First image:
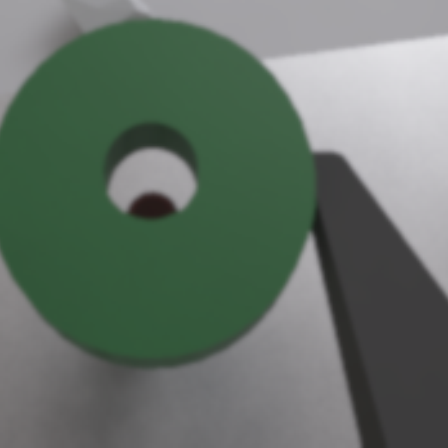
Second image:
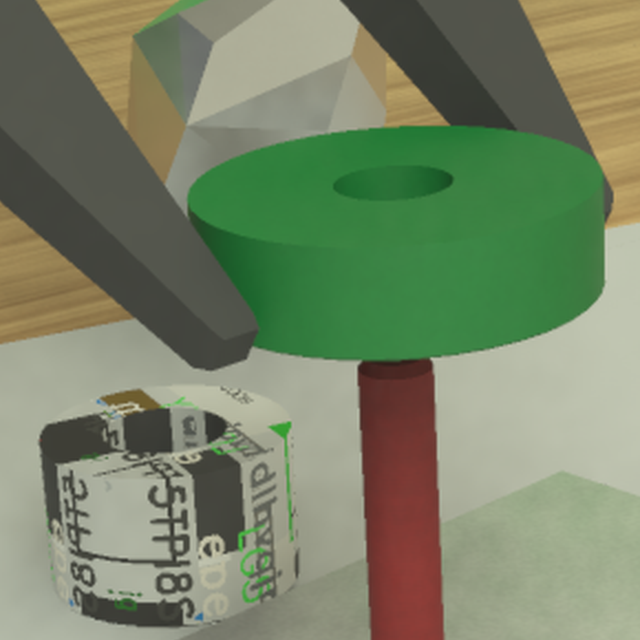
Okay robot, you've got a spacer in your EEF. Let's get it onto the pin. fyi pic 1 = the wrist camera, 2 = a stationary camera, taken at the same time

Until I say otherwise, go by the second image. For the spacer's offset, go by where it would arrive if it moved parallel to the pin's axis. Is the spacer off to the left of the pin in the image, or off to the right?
It's off to the right.
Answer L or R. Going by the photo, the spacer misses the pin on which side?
R
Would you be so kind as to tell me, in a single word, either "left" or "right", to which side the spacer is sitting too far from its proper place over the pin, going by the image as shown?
right
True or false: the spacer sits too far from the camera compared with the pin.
False
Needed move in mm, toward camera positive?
-1.1 mm
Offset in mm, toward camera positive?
1.1 mm
